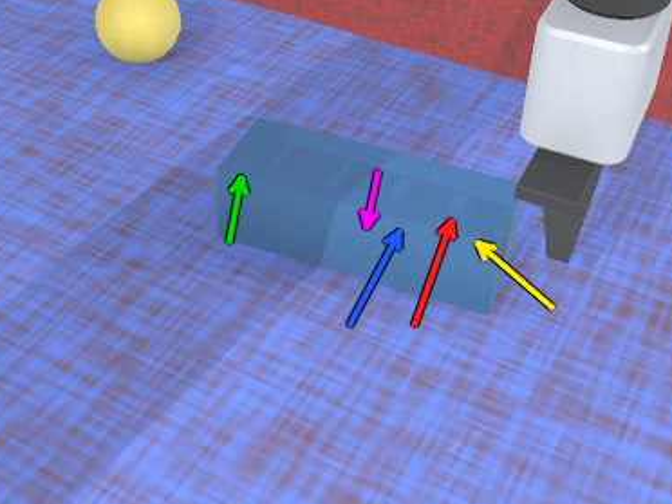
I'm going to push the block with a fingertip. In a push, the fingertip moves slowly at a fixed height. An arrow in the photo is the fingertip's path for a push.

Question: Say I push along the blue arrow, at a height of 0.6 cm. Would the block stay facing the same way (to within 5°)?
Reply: No.
